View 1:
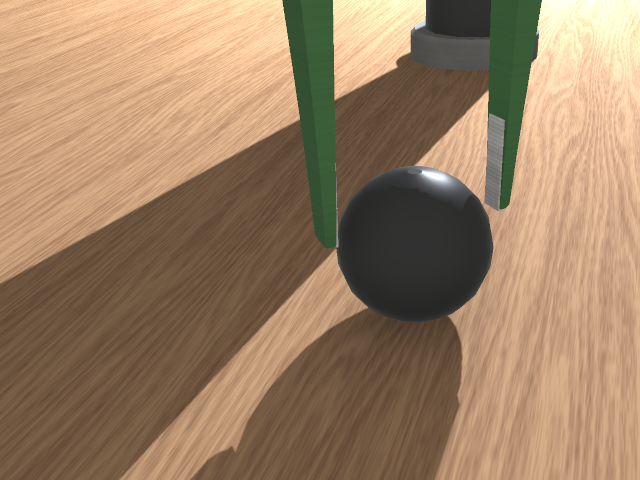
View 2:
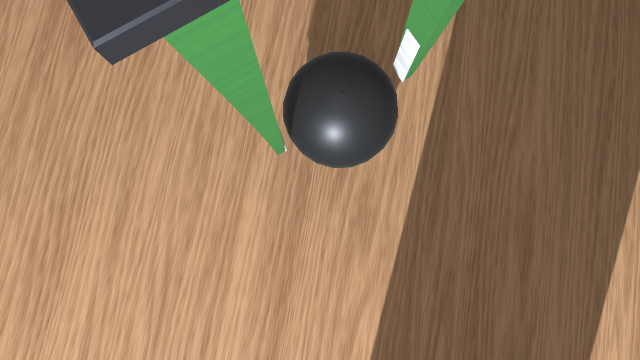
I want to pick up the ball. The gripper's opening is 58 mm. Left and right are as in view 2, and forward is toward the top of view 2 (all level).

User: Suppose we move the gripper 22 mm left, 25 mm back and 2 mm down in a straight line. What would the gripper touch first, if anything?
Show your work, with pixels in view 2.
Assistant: Path of the gripper's tip: (340, 108) to (289, 165)
Height above the table: 32 mm to 30 mm
After 4 mm, a finger hits the ball at (389, 79).
Answer: The ball
